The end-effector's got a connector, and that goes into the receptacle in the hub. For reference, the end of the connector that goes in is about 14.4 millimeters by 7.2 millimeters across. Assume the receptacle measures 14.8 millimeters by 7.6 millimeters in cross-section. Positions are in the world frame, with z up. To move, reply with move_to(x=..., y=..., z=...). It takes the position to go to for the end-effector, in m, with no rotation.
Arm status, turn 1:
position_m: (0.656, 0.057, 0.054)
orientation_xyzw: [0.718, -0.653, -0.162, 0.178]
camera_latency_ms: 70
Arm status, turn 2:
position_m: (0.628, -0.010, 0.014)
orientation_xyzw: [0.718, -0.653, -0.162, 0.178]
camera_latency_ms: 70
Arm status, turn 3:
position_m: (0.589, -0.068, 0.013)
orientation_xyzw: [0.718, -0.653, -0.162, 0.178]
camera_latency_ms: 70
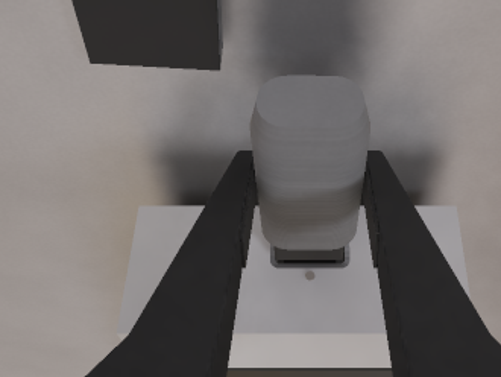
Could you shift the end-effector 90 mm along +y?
move_to(x=0.589, y=0.022, z=0.013)
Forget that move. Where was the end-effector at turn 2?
(0.628, -0.010, 0.014)
